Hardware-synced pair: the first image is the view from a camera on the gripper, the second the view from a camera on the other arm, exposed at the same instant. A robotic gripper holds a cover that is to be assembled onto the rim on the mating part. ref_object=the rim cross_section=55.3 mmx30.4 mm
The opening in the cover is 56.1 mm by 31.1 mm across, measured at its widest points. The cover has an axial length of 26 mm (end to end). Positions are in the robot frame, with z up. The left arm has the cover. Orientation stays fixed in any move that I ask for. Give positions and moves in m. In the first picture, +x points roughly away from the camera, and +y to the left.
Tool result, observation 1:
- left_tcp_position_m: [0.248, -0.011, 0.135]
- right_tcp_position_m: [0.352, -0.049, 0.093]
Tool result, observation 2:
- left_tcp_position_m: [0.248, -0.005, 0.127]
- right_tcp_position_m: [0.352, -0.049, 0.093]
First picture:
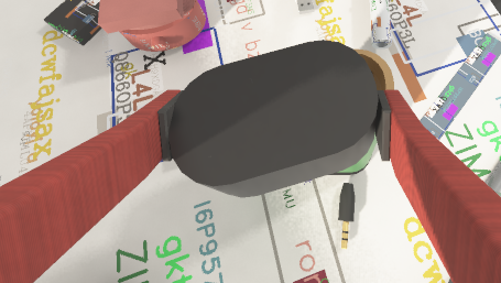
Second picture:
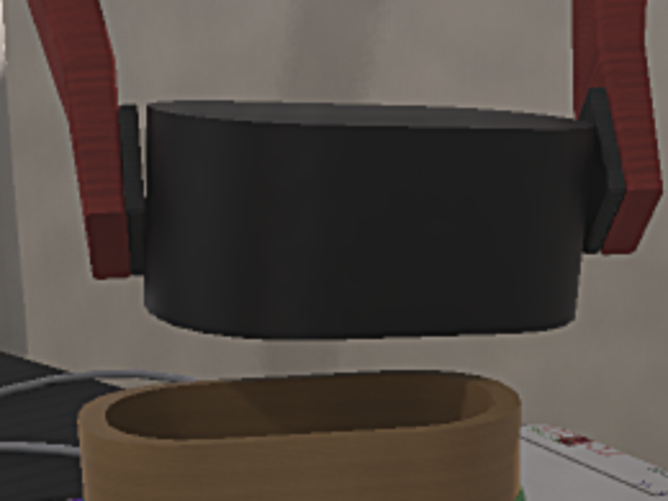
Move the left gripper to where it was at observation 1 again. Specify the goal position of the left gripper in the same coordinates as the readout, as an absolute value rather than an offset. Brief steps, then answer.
Now at [0.248, -0.005, 0.127]
Move by [0.000, -0.006, 0.008]
x: 0.248 + 0.000 = 0.248
y: -0.005 - 0.006 = -0.011
z: 0.127 + 0.008 = 0.135
Final answer: [0.248, -0.011, 0.135]
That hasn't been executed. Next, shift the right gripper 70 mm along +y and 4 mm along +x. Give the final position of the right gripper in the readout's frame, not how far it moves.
[0.356, 0.021, 0.093]
